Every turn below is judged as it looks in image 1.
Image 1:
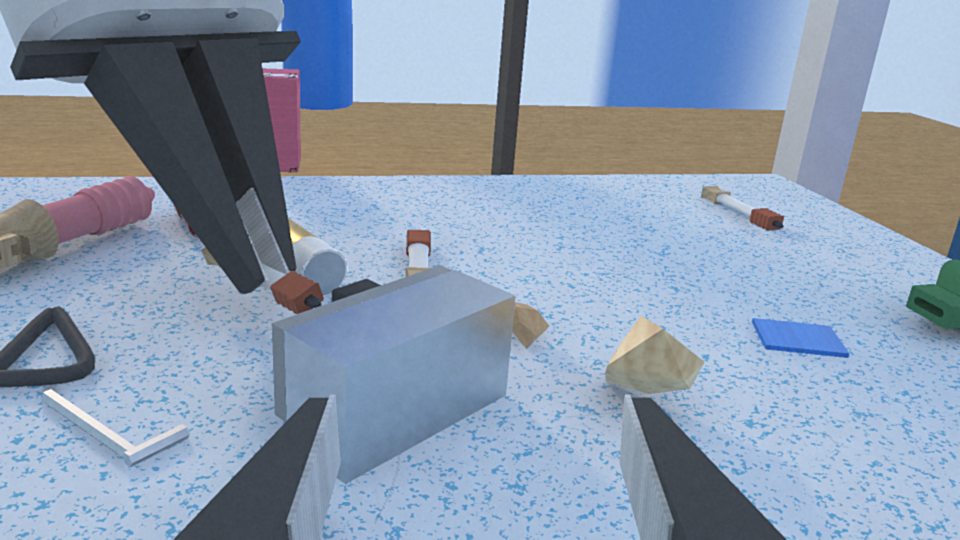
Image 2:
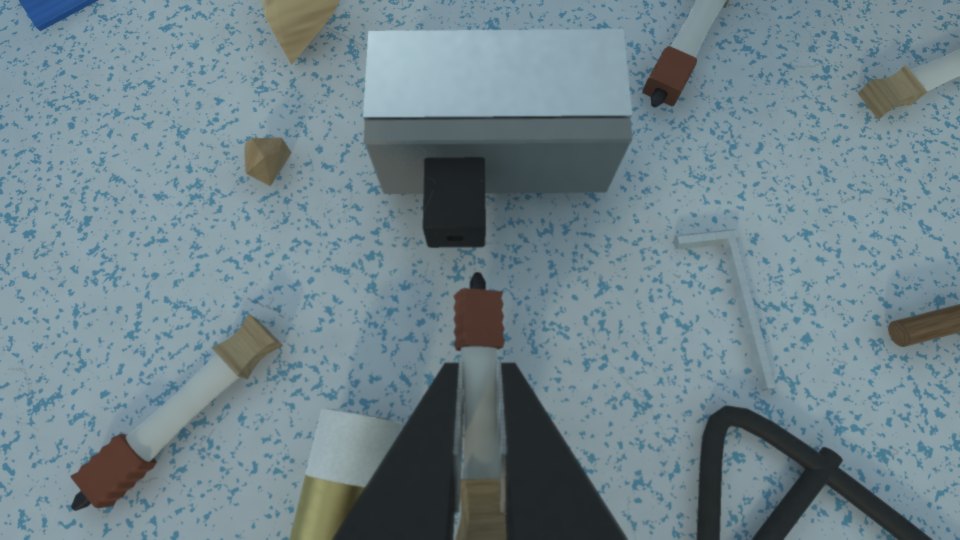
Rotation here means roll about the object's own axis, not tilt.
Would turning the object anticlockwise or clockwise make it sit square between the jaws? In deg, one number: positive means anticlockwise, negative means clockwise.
-20
